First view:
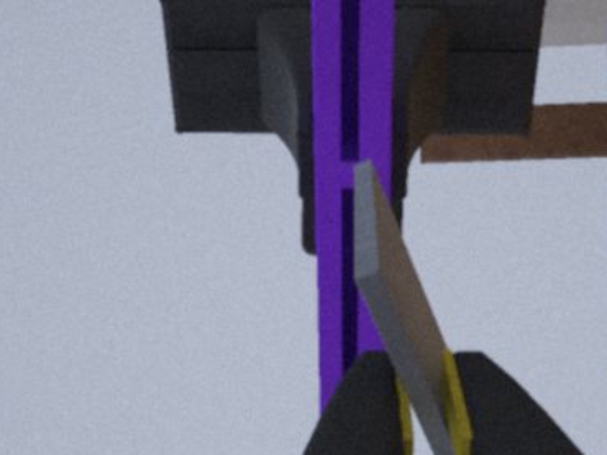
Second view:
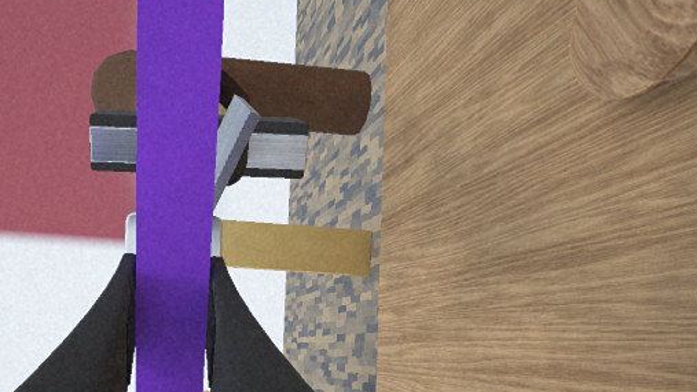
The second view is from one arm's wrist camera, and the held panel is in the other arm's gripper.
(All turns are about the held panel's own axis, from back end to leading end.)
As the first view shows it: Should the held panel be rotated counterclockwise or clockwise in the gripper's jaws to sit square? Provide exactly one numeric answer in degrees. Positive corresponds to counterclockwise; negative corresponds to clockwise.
-23
